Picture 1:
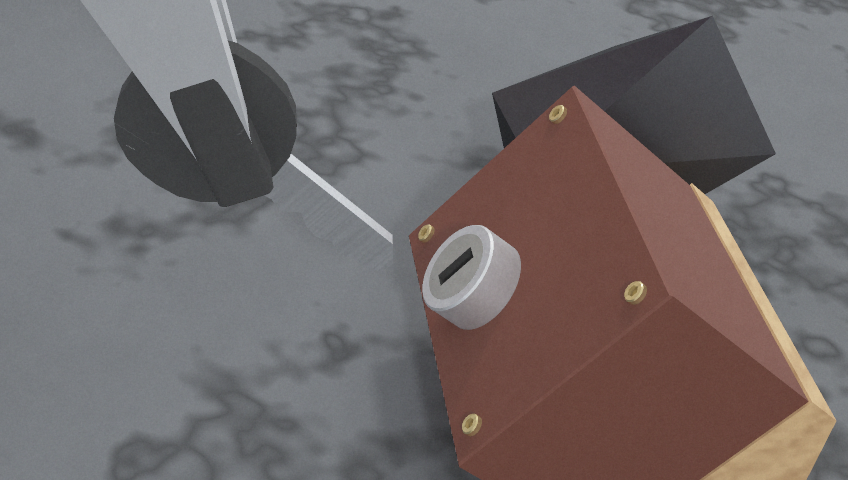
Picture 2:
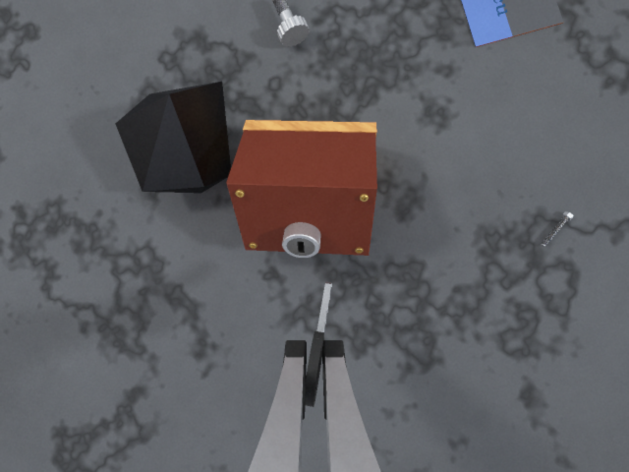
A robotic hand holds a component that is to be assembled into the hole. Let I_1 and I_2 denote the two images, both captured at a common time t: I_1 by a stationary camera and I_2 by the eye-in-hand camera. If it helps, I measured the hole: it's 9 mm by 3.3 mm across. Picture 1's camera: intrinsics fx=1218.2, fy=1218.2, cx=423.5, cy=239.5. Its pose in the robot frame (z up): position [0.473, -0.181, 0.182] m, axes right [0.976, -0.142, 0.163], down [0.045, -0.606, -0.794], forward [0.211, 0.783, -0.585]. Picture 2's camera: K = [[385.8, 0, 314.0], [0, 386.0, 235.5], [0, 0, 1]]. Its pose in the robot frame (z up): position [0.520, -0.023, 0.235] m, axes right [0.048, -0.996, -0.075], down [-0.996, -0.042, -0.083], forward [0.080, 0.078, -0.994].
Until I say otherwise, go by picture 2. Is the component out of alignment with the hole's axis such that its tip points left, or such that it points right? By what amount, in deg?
right, 5 degrees

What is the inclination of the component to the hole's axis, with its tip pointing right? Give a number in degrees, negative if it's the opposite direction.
5

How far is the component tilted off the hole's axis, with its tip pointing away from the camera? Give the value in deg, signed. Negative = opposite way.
2

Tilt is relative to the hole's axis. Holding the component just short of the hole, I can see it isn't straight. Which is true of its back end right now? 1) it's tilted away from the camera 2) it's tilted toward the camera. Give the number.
2

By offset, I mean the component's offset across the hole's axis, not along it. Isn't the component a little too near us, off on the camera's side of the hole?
Yes

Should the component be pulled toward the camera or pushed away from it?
pushed

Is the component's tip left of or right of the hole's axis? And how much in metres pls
right, 0.0152 m

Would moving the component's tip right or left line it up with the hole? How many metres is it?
left, 0.0152 m
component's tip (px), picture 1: (387,263)
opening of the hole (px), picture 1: (455,266)
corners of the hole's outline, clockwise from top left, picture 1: (438,275), (470,246), (473,257), (440,285)
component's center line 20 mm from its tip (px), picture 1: (302,197)
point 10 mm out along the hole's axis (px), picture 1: (419,240)
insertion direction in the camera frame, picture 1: [0.71, 0.49, 0.51]
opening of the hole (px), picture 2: (300,247)
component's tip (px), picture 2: (328,283)
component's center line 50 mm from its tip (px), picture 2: (310,391)
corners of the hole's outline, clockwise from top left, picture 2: (297,241), (303,241), (304,252), (298,252)
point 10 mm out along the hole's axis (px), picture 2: (298,263)
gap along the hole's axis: 0.0209 m
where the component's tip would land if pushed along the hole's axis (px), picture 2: (331,248)
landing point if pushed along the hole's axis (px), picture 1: (469,318)
